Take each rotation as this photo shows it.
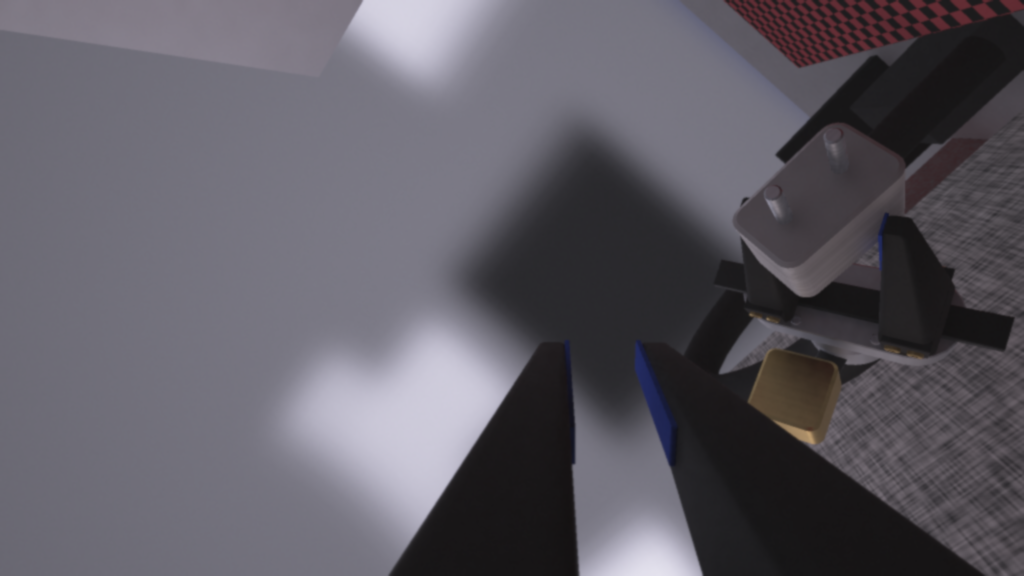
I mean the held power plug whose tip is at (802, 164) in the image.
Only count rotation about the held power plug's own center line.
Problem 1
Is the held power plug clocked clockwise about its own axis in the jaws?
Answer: yes
